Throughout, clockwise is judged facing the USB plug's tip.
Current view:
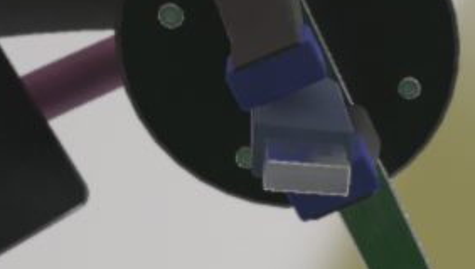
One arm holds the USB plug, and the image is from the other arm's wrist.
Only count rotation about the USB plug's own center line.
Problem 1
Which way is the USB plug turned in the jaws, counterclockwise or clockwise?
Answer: clockwise

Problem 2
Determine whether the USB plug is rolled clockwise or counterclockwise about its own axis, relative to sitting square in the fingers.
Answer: clockwise
